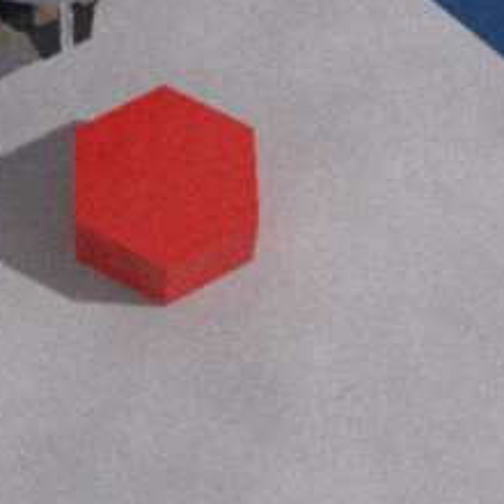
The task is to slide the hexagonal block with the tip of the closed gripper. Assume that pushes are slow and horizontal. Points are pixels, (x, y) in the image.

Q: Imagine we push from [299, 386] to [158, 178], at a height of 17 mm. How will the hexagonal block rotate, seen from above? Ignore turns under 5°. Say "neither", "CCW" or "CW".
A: neither
